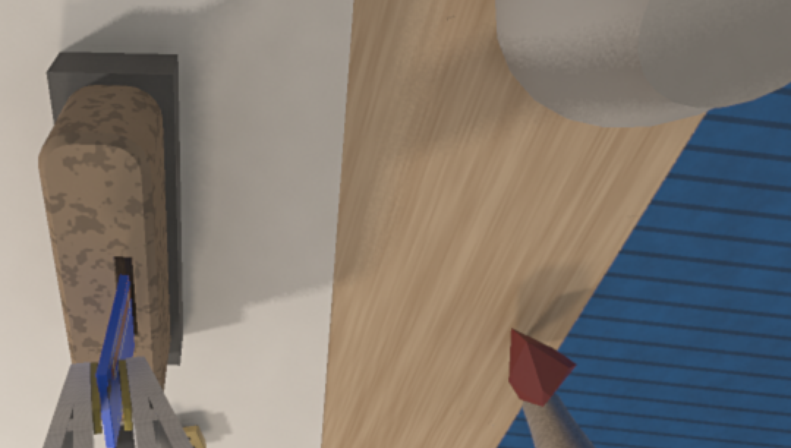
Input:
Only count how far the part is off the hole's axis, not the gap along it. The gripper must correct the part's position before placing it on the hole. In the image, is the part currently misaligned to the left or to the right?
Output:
To the right
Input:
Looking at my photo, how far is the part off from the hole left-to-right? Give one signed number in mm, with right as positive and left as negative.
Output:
+1.0 mm
